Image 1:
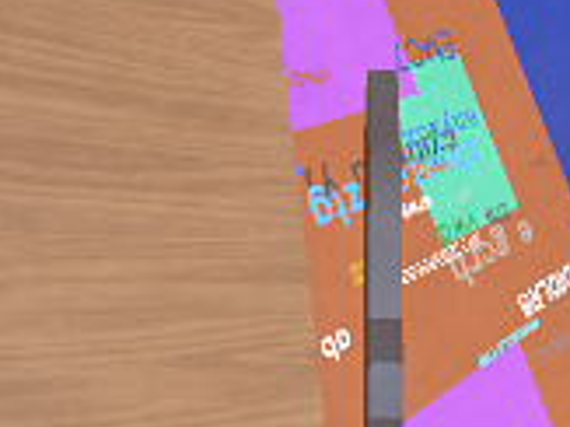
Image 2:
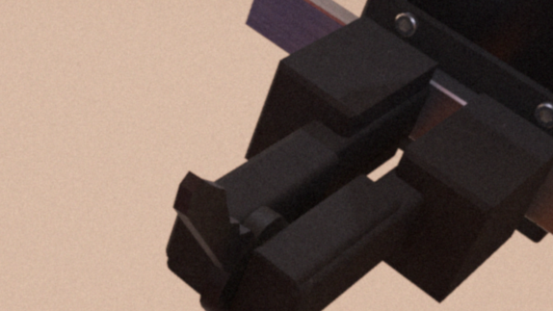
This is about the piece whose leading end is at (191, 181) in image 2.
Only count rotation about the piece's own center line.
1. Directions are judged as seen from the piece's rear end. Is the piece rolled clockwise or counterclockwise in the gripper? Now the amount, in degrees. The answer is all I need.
5 degrees clockwise
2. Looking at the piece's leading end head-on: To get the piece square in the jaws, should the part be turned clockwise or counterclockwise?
Clockwise
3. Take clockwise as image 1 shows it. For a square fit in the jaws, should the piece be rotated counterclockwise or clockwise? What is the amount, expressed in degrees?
5 degrees counterclockwise
